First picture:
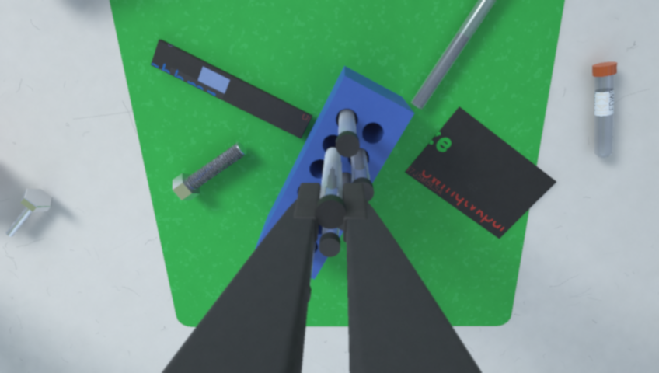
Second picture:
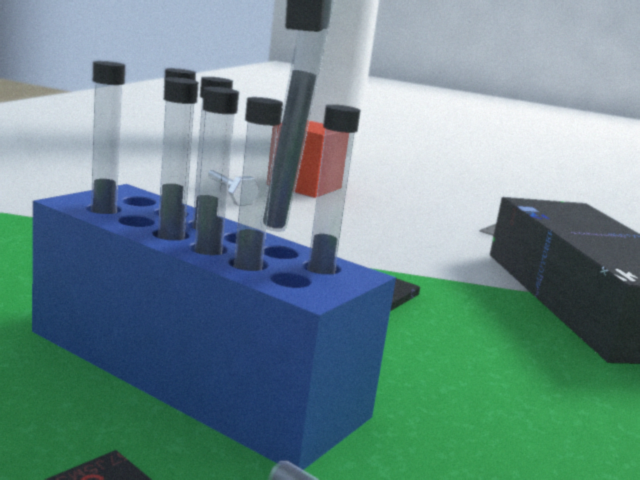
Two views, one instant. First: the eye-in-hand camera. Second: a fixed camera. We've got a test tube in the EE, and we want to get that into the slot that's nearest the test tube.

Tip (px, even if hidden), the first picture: (333,155)
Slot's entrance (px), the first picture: (333,145)
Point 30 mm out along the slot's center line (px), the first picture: (331,163)
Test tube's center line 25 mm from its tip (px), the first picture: (332,167)
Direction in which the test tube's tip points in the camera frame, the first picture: [0.02, -0.30, 0.95]
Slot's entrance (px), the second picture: (280,252)
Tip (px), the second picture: (273,227)
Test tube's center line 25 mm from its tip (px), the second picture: (289,148)
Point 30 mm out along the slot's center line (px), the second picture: (291,157)
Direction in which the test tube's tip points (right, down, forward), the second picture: [-0.21, 0.92, 0.34]
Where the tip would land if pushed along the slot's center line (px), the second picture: (270,250)
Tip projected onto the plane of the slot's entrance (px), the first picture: (333,150)

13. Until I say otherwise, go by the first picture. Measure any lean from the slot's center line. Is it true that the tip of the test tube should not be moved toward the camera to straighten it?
No

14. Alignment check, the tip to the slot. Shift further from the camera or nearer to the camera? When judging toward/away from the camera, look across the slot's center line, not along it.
Nearer

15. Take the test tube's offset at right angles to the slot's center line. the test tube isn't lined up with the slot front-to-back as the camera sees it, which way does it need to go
forward, toward the camera

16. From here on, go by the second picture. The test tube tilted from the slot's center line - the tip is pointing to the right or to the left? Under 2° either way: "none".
Left

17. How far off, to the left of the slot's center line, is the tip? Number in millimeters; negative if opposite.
+3.0
